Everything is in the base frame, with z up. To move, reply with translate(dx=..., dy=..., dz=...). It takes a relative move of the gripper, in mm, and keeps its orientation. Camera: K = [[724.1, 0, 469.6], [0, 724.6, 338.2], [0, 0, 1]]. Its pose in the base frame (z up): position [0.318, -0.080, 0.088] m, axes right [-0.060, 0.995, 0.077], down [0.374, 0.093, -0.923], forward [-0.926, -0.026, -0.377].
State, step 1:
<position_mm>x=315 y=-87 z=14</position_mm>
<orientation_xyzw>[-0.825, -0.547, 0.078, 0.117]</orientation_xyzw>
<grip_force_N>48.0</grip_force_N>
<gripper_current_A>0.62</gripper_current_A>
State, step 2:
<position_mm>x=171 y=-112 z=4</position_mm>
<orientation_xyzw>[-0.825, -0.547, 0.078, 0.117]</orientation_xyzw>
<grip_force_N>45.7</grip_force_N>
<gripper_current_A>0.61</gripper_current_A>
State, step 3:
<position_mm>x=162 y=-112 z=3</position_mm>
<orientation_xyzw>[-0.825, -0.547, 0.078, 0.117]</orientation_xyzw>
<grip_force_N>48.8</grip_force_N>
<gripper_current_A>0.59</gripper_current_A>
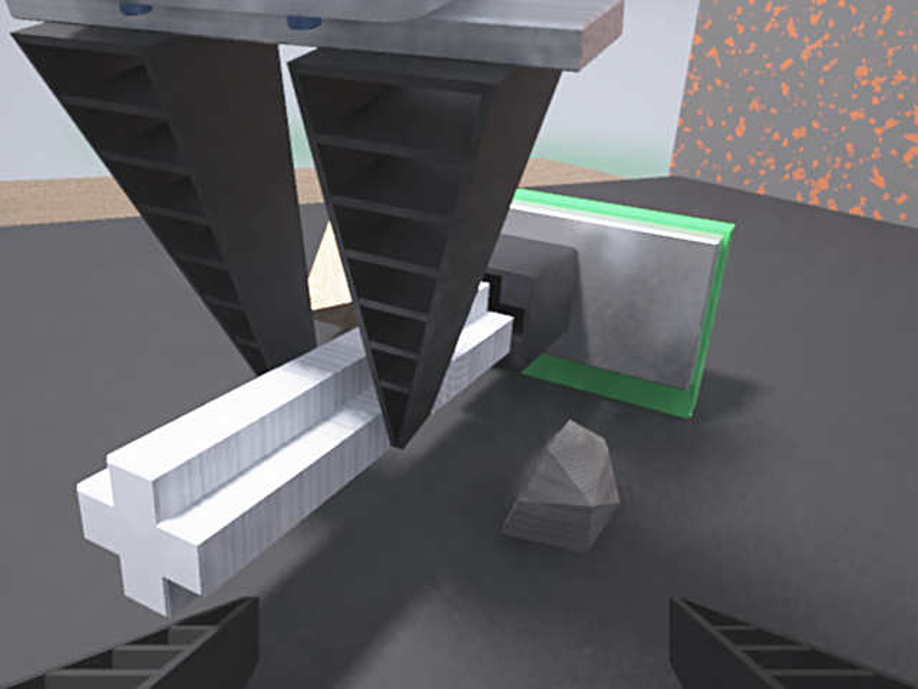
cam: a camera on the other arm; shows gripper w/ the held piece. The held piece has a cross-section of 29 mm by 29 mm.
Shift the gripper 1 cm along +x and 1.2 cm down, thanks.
translate(dx=10, dy=0, dz=-12)

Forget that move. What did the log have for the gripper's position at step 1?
x=315 y=-87 z=14

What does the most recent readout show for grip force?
48.8 N
